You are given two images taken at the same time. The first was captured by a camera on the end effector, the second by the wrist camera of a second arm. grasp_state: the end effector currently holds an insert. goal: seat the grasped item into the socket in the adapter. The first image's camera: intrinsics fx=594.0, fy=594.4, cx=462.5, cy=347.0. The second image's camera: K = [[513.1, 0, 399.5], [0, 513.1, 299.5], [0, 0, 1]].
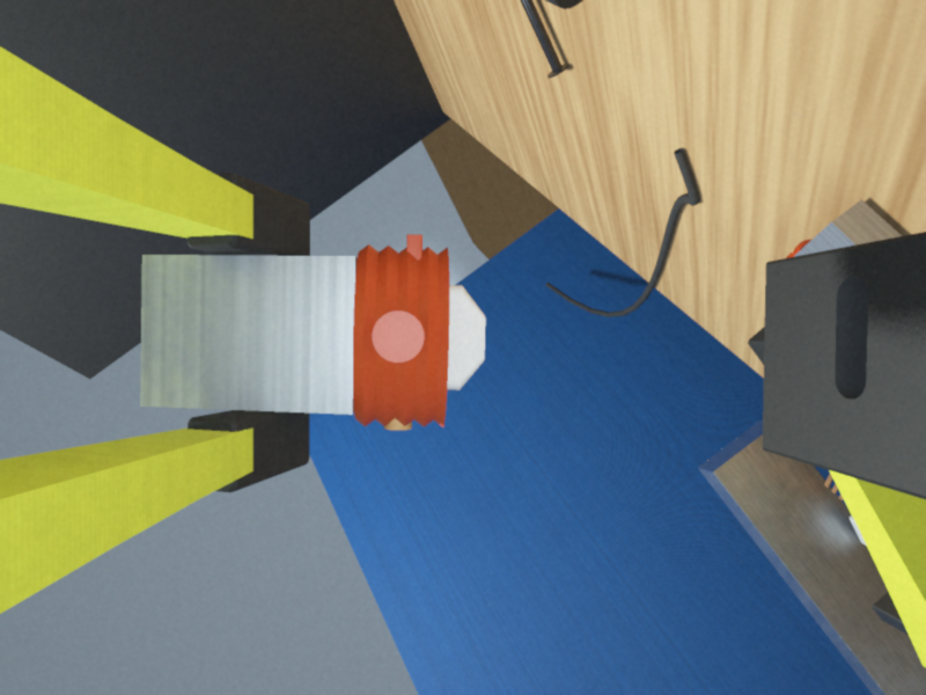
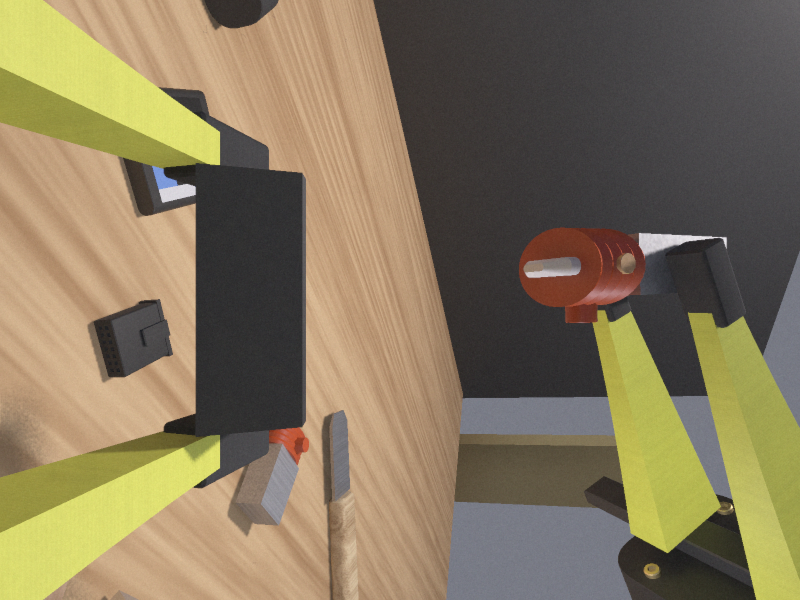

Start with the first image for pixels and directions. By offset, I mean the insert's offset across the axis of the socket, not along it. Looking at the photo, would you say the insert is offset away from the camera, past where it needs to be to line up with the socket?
Yes
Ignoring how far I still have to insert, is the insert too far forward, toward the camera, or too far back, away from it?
It's too far back.
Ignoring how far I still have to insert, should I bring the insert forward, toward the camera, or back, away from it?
I should bring it forward.
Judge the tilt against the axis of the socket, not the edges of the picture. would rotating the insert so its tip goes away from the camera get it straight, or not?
yes
